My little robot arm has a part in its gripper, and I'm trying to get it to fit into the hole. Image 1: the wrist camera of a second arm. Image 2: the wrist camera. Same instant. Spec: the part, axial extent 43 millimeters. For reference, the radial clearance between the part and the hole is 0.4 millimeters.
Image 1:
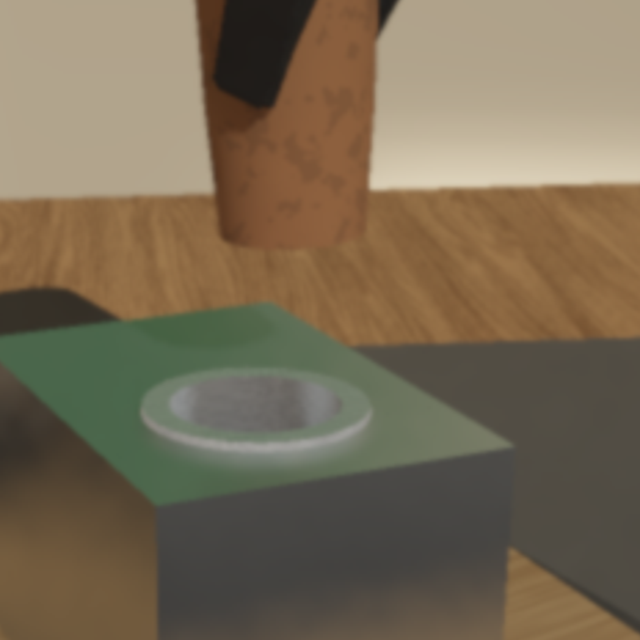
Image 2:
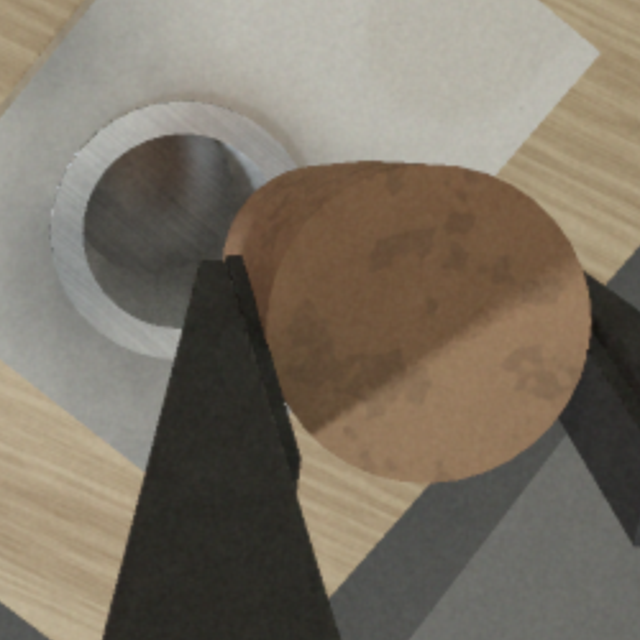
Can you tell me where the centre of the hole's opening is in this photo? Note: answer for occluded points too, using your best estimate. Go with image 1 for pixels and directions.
(255, 403)
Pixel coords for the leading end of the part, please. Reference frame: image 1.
(292, 232)
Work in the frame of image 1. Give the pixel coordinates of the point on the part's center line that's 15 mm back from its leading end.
(290, 144)
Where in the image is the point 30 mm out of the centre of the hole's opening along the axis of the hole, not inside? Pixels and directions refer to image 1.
(257, 228)
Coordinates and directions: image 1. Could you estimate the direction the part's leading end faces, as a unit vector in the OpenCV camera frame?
[0.06, 0.94, 0.35]
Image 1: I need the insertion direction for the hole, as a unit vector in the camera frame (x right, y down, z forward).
[0.02, 0.93, 0.37]
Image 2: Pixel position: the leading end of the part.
(321, 262)
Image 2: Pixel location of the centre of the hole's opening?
(181, 232)
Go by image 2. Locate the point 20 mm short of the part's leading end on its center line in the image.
(362, 286)
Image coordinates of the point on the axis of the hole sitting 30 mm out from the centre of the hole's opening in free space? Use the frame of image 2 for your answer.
(210, 270)
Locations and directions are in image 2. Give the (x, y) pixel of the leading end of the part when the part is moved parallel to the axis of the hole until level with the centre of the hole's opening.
(280, 229)
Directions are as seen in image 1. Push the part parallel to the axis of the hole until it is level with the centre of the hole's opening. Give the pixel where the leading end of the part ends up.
(290, 378)
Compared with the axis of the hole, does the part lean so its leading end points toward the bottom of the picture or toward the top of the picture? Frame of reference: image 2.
down
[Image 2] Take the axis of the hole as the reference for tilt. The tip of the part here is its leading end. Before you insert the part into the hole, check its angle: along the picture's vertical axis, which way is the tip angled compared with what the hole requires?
Down
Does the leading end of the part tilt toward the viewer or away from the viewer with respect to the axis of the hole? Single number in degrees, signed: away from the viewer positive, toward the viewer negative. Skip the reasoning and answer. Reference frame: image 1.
-1
